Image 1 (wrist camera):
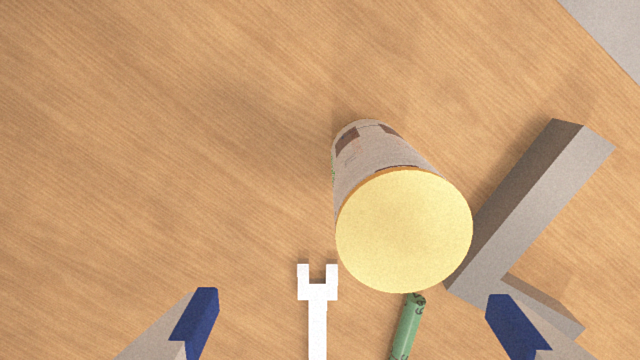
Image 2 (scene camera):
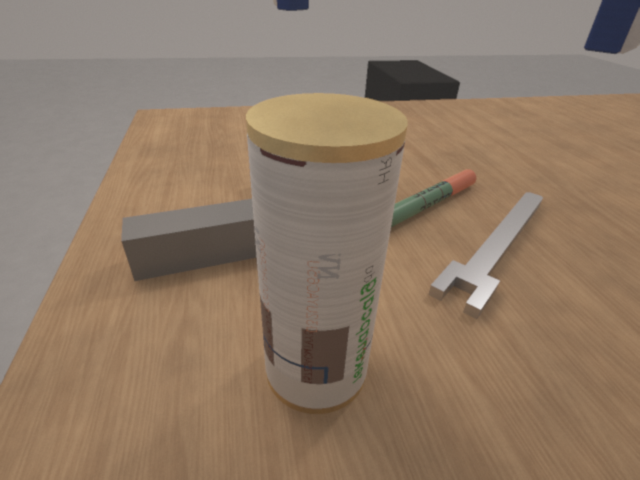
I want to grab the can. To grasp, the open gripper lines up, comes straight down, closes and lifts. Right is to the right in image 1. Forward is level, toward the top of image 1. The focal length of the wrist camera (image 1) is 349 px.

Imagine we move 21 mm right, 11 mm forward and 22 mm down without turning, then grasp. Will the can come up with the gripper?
No.

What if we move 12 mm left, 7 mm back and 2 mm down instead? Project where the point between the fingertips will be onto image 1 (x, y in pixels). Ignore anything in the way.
(314, 316)

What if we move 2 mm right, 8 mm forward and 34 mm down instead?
(352, 232)

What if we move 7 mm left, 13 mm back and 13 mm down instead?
(329, 310)

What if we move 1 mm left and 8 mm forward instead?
(349, 280)

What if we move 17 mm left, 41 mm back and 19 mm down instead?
(304, 354)

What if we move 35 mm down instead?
(346, 248)

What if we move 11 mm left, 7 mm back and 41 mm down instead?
(319, 255)
